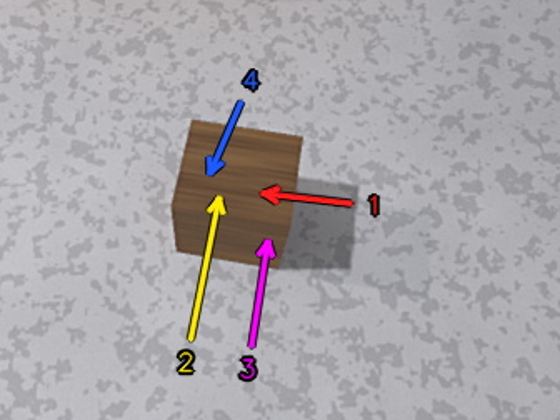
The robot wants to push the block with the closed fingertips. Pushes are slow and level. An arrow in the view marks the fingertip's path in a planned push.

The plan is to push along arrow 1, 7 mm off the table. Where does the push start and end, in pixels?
From [350, 203] to [263, 193]

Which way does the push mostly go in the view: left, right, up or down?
left

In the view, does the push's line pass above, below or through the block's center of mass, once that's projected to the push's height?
Above it

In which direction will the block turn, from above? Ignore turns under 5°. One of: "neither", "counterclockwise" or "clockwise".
counterclockwise
